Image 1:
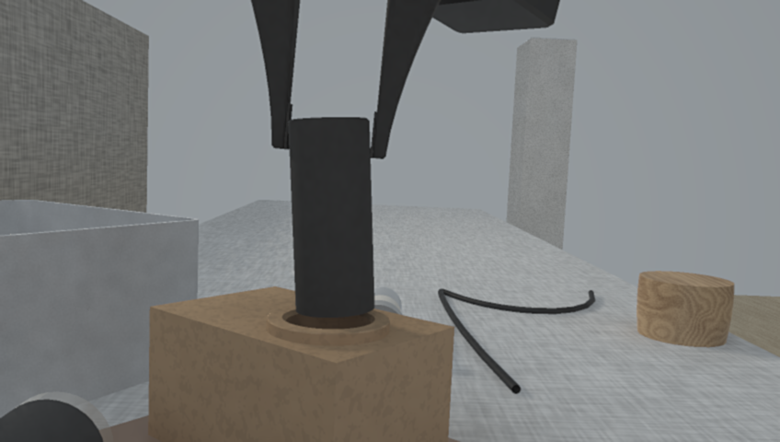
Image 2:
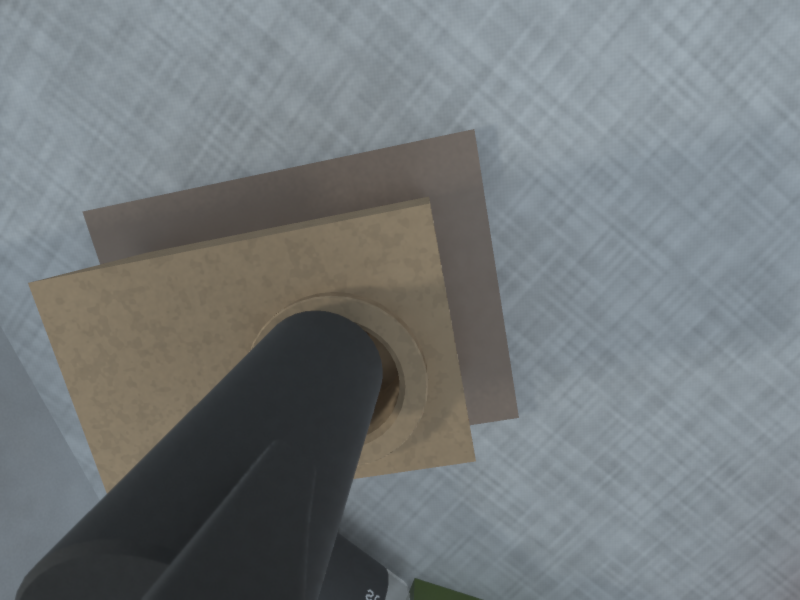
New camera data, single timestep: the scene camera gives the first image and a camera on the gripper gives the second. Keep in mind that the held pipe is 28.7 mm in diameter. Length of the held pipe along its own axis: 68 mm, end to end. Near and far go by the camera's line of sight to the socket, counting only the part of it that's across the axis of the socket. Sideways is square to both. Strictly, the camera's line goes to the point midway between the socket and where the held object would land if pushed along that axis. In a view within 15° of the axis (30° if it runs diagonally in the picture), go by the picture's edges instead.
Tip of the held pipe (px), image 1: (335, 308)
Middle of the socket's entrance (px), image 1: (328, 317)
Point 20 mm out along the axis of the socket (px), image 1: (330, 261)
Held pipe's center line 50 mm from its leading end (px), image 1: (330, 170)
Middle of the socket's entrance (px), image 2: (335, 386)
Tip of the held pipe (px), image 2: (320, 369)
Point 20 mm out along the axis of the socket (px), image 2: (316, 427)
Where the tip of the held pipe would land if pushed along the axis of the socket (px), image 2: (322, 366)
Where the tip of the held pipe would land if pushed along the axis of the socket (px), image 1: (335, 314)
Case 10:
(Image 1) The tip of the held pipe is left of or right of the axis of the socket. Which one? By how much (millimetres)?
Right, 2.3 mm
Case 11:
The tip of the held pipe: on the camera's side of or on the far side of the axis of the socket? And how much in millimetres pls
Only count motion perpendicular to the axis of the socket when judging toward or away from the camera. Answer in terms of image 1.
Far side, 5.2 mm
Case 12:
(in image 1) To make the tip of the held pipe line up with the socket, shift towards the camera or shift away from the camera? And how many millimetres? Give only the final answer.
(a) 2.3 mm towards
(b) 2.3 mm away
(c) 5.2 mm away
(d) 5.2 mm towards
d
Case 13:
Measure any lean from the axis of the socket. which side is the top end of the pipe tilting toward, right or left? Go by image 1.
left
